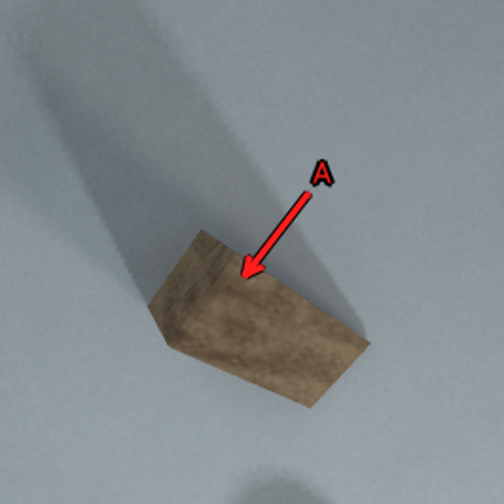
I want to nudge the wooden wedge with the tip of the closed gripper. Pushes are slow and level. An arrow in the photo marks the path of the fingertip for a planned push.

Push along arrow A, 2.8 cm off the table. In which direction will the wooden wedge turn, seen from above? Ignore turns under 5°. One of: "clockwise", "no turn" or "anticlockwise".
anticlockwise
